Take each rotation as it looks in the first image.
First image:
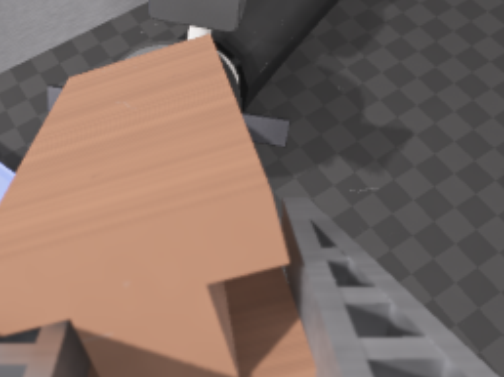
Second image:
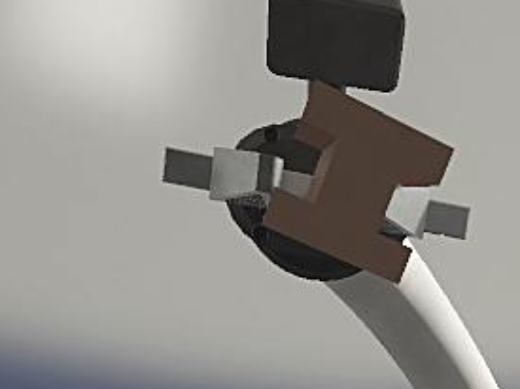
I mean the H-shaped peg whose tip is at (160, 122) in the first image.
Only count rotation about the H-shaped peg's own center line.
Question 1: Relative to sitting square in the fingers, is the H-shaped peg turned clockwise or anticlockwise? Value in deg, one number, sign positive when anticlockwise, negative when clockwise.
14
